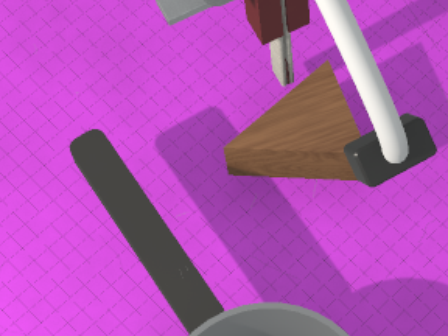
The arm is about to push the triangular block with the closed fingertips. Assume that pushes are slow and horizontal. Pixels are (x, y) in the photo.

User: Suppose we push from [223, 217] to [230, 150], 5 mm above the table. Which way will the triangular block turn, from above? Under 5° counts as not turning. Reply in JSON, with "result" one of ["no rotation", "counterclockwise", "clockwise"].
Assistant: {"result": "clockwise"}
